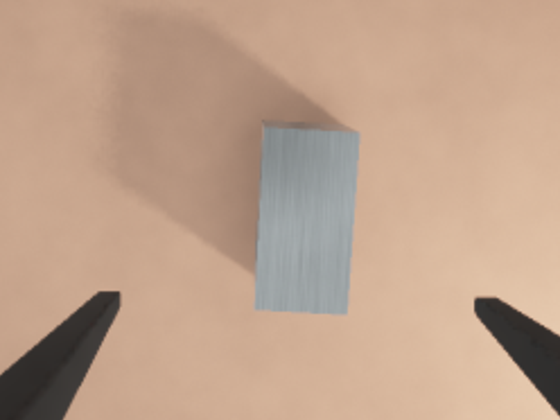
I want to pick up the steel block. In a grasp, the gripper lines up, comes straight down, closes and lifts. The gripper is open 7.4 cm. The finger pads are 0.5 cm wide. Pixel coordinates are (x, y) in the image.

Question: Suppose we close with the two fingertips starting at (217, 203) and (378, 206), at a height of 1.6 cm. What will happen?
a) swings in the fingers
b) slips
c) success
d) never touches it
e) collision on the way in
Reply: c
